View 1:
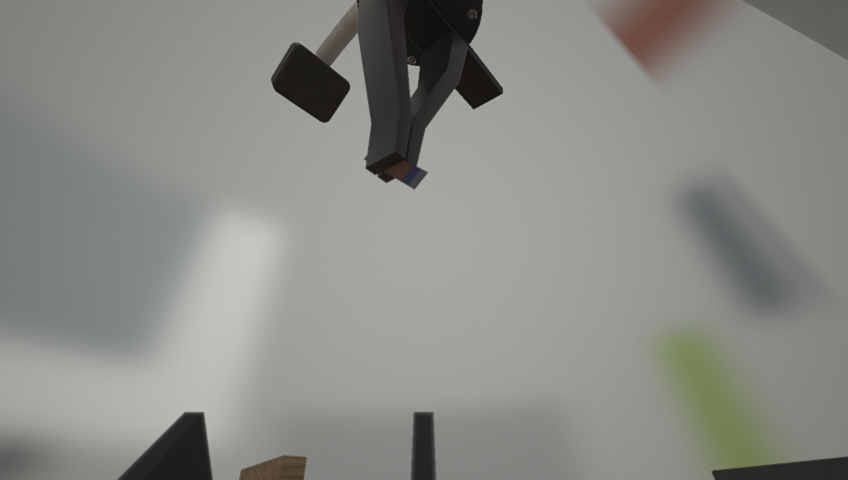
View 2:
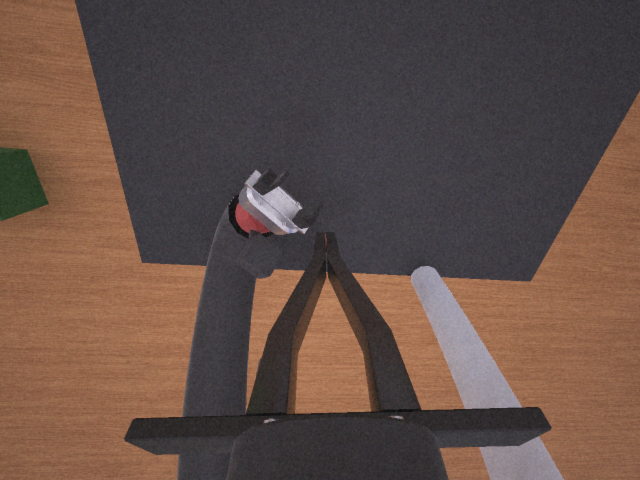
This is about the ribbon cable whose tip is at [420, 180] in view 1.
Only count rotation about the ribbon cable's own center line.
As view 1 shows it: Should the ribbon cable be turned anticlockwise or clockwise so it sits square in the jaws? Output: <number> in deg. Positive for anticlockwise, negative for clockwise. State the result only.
5

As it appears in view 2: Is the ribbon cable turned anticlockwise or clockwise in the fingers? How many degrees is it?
5° anticlockwise

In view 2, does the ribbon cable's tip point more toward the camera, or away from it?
Away
